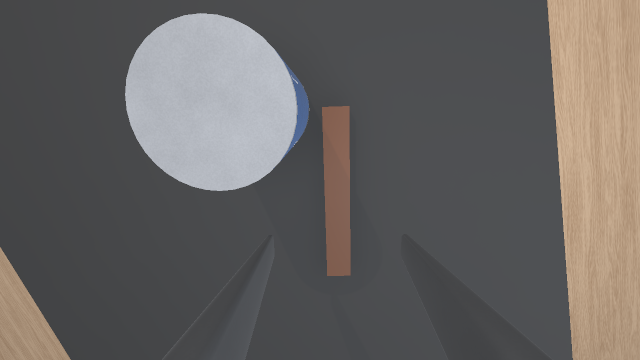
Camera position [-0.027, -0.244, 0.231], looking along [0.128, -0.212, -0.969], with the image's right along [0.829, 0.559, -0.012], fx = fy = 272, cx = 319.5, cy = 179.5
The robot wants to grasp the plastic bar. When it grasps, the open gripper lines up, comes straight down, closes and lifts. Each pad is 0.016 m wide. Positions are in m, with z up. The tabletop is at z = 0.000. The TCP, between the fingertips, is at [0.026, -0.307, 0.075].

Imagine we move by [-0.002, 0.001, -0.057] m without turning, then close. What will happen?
The fingers miss it, and close on air.

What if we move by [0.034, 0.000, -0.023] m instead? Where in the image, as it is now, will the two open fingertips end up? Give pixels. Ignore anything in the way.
[319, 254] and [429, 254]

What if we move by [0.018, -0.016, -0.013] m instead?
[287, 266] and [402, 266]

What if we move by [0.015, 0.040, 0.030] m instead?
[329, 229] and [490, 228]

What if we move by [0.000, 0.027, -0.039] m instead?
[302, 193] and [409, 192]
